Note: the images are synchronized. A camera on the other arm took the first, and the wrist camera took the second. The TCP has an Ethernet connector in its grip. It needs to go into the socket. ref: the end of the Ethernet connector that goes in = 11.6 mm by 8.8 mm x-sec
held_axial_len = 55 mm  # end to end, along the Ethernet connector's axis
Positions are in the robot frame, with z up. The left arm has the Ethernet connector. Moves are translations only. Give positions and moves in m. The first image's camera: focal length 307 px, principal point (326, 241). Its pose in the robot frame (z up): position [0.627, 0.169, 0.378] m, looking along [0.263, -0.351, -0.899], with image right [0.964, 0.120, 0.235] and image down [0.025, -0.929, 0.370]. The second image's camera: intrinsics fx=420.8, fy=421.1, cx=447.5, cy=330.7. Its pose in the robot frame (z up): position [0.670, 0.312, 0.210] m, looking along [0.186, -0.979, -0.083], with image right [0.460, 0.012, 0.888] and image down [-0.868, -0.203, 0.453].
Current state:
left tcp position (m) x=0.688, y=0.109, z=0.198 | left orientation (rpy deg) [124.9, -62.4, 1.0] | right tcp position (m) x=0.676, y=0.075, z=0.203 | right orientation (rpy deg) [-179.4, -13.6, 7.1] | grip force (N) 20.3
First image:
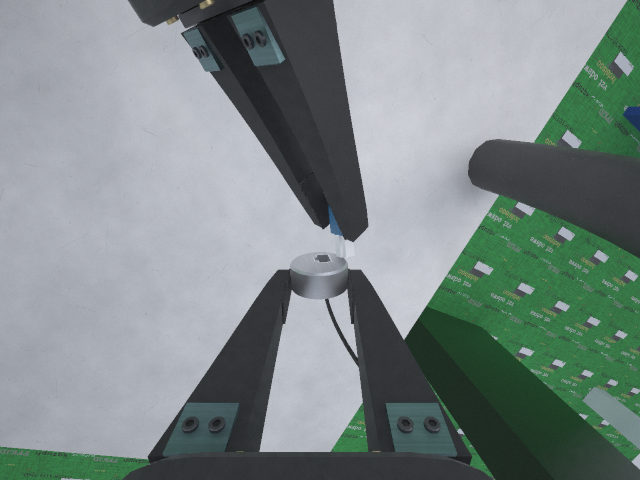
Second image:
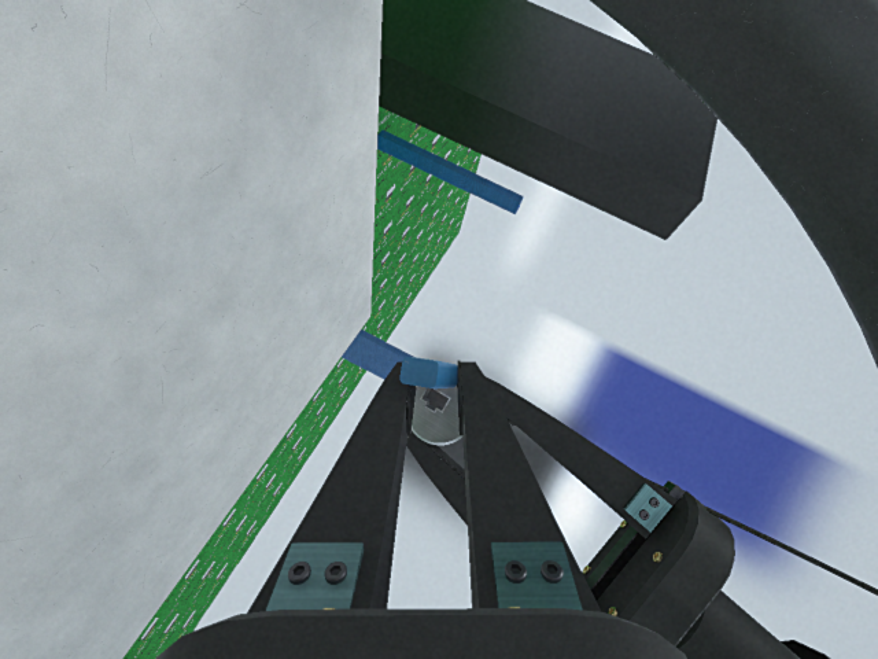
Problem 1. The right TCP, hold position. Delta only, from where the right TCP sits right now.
x=0.000, y=0.000, z=0.000
